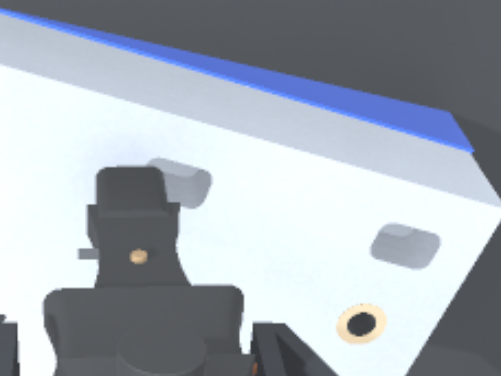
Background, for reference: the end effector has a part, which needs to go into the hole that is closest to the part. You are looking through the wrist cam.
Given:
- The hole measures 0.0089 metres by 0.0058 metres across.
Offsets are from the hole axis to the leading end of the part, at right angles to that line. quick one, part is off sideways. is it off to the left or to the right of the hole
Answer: to the left
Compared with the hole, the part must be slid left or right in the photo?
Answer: Right
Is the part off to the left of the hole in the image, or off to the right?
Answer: It's off to the left.
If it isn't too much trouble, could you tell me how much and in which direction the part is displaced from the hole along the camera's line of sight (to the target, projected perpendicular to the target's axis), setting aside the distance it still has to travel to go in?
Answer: 1.1 mm toward the camera
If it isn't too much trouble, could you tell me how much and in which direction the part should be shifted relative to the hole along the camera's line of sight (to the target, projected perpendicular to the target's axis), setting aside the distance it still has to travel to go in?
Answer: 1.1 mm away from the camera
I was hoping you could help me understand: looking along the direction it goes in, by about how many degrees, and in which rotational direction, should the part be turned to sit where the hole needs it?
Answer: 18° clockwise
